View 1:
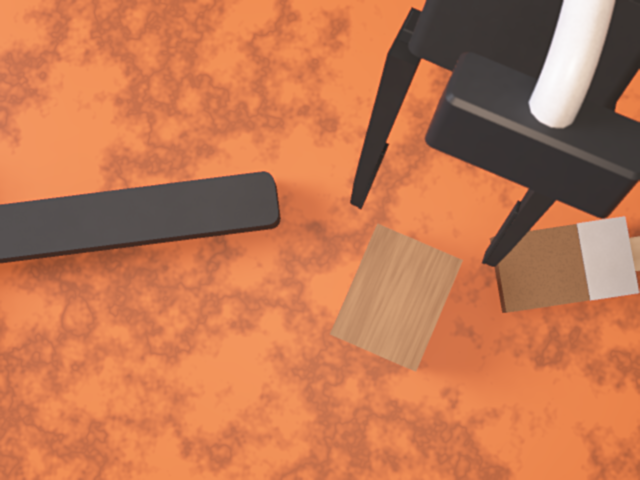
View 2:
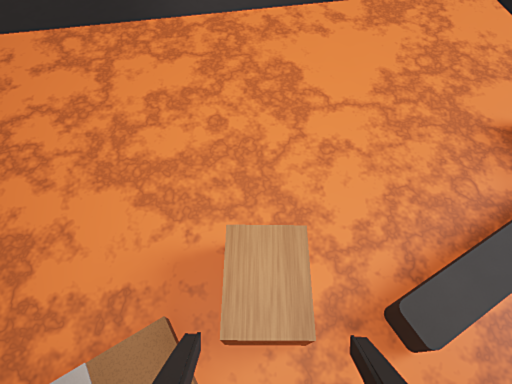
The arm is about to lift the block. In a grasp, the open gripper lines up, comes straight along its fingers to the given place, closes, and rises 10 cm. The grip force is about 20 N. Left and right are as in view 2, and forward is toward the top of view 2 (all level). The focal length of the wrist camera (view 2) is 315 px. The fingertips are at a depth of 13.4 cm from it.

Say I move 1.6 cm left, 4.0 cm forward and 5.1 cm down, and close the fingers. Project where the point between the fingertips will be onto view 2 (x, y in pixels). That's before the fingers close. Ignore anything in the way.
(243, 278)

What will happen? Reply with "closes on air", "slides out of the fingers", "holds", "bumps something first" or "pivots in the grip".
bumps something first

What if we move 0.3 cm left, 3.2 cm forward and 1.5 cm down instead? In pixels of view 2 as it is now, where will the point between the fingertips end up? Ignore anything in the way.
(266, 276)

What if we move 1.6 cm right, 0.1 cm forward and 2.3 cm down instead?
(304, 343)

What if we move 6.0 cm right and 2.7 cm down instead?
(392, 347)

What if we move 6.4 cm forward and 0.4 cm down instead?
(271, 210)
